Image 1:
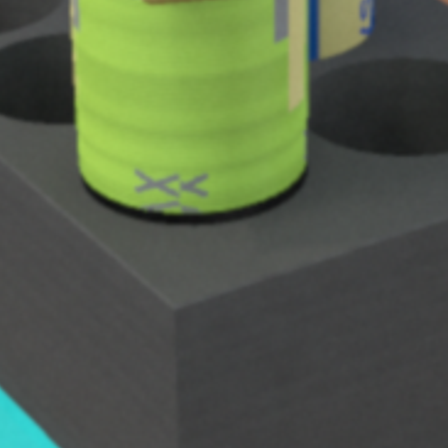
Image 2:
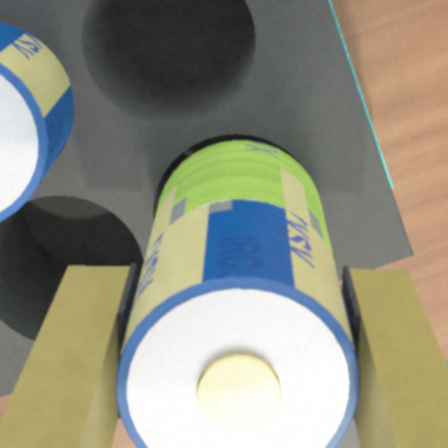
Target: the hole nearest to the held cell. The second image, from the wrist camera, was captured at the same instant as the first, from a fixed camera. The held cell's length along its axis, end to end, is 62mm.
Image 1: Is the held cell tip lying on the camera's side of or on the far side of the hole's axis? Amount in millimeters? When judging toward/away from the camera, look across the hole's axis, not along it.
1.0 mm to the camera's side

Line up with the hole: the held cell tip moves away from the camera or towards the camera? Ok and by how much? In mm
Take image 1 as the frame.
1.0 mm away
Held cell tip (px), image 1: (192, 159)
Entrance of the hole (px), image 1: (194, 169)
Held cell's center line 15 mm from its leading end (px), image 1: (190, 65)
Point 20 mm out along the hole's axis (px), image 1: (191, 44)
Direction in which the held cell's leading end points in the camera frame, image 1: [0.05, 0.83, 0.56]
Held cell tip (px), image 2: (240, 218)
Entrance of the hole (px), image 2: (235, 212)
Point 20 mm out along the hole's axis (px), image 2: (234, 253)
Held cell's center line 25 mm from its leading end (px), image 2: (239, 272)
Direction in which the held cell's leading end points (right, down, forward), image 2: [-0.07, -0.25, 0.97]
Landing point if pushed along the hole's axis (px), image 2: (240, 214)
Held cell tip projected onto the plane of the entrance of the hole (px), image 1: (193, 172)

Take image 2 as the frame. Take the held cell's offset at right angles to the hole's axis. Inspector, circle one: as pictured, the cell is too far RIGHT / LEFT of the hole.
Right

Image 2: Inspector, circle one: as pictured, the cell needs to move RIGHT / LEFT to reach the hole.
Left
